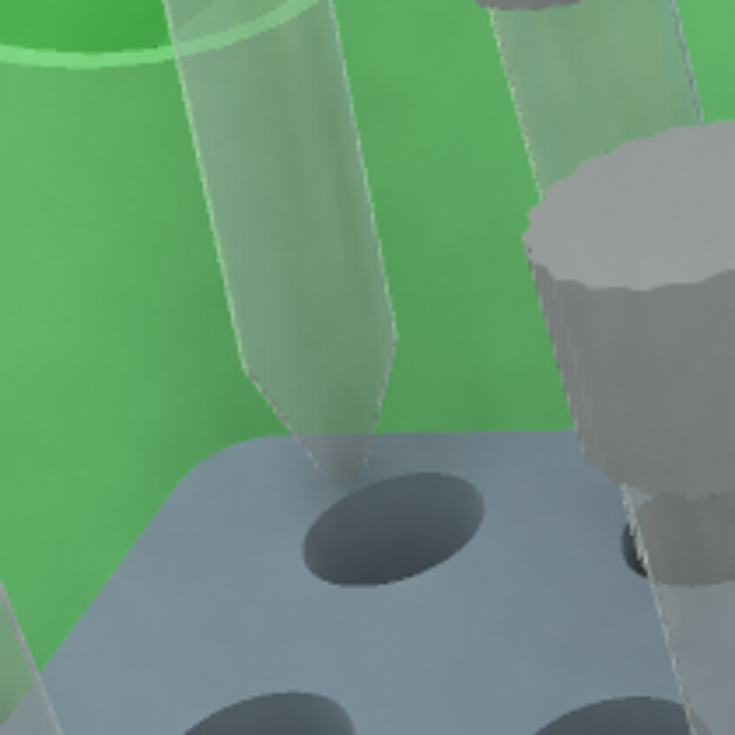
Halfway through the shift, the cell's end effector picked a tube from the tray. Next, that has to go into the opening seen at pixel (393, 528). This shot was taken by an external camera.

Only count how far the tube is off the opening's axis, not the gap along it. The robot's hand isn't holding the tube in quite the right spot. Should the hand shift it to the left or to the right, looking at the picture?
It should shift it to the right.
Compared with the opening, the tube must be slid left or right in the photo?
Right
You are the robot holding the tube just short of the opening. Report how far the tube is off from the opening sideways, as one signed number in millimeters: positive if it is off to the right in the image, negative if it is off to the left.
-2.3 mm
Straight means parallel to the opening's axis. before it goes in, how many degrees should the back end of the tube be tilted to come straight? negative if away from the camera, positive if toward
+4.7°
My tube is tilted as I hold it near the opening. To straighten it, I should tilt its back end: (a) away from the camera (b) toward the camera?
b
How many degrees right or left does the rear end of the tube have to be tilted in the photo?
5.8° left.
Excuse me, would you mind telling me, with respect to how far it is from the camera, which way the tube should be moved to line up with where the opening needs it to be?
Nearer the camera
